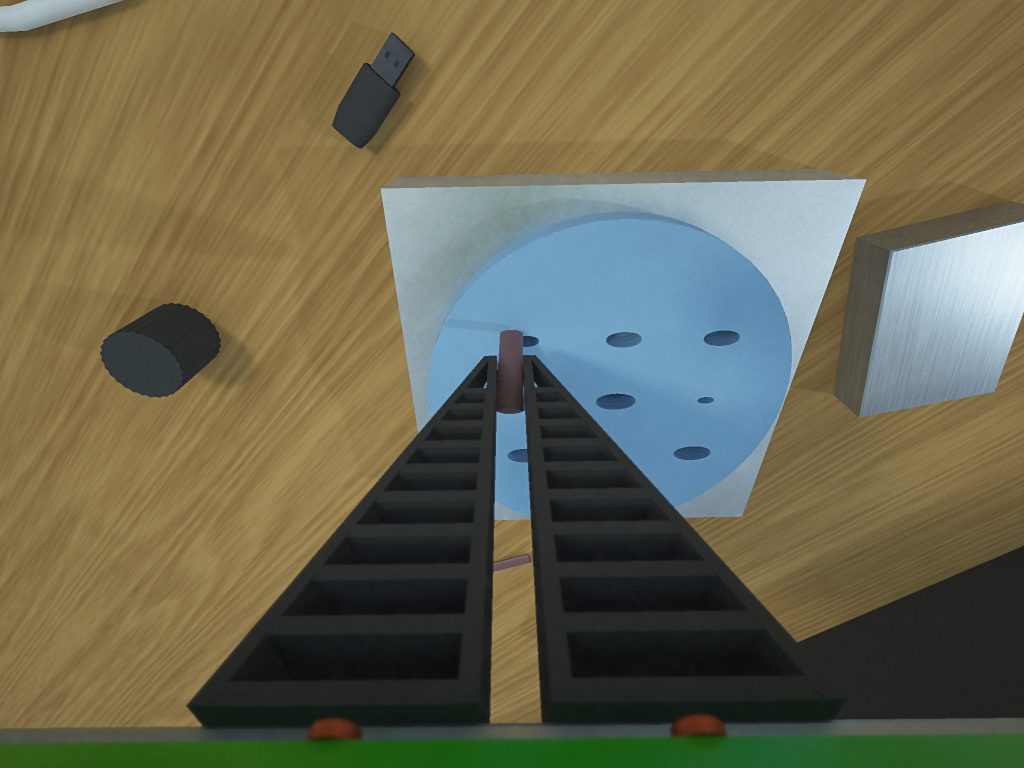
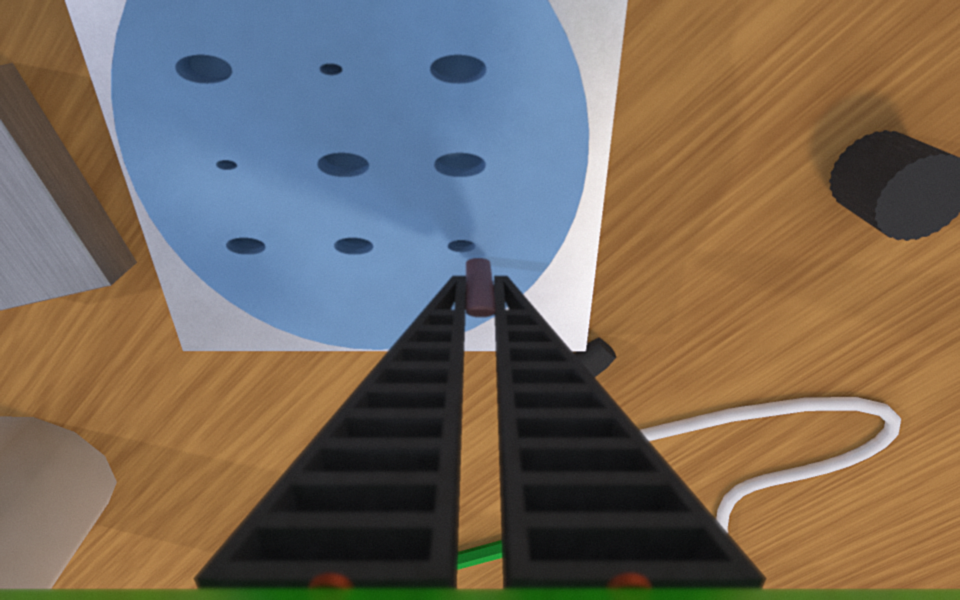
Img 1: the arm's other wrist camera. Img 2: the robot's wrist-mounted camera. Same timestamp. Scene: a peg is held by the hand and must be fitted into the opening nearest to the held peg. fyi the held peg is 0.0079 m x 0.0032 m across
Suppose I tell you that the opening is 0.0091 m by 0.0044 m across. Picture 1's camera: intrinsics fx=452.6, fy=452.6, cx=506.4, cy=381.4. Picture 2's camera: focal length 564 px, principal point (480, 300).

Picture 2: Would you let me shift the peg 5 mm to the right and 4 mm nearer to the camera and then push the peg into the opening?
No. That move goes the wrong way. Swing the peg's rear end 8° further from the camera, pivoting on its tip. Move the peg 5 mm to the left and 4 mm nearer to the camera. Then guide it straight in.

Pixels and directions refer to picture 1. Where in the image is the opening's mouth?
(526, 341)

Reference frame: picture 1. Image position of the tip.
(511, 332)

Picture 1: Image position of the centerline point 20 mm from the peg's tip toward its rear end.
(510, 368)

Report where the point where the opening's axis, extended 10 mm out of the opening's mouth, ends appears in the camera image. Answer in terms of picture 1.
(527, 354)

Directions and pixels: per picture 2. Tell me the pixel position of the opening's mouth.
(461, 246)

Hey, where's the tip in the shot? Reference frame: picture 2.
(478, 262)

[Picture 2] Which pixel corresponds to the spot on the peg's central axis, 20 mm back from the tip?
(479, 285)

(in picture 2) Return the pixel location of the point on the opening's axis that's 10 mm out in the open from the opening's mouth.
(460, 260)

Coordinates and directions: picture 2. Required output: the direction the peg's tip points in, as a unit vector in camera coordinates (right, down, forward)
[-0.03, -0.39, 0.92]

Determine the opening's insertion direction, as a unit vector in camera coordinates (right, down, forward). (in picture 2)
[0.00, -0.52, 0.86]

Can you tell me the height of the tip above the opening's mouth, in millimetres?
2 mm

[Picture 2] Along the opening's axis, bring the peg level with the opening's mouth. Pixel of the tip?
(478, 258)

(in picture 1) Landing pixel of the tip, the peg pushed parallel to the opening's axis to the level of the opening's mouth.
(511, 330)

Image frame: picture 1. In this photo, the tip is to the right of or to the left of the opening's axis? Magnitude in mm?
left, 5 mm

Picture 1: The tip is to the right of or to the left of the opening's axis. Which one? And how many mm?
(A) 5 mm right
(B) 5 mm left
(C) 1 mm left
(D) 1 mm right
B
